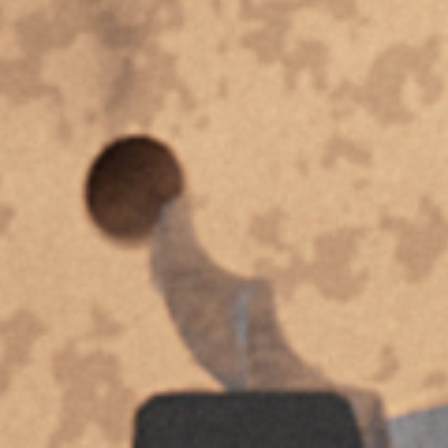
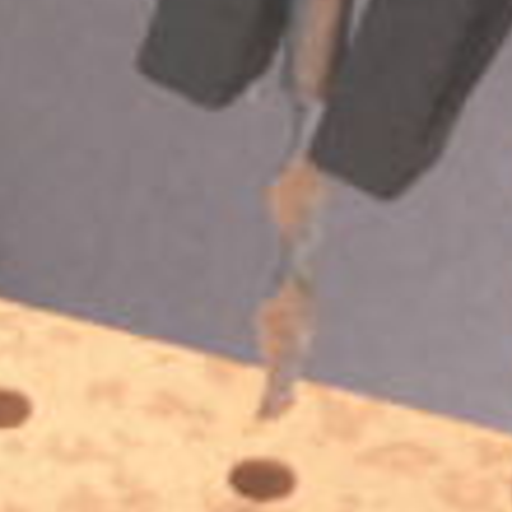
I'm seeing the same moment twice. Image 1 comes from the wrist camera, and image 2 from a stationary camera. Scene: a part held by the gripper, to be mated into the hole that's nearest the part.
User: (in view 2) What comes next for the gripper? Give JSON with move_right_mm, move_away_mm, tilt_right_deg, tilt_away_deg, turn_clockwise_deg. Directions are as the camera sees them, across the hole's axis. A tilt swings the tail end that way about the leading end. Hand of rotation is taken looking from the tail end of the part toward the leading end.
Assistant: {"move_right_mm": -0.4, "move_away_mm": -0.4, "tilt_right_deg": 0, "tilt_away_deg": 0, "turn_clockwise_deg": 0}
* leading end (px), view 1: [171, 245]
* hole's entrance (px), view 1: [136, 189]
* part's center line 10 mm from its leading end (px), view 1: [234, 320]
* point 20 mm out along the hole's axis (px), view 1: [261, 331]
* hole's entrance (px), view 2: [262, 478]
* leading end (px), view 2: [275, 407]
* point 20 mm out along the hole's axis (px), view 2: [283, 284]
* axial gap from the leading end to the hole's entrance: 7.2 mm
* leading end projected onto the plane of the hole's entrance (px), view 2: [267, 475]
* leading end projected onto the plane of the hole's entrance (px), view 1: [131, 200]
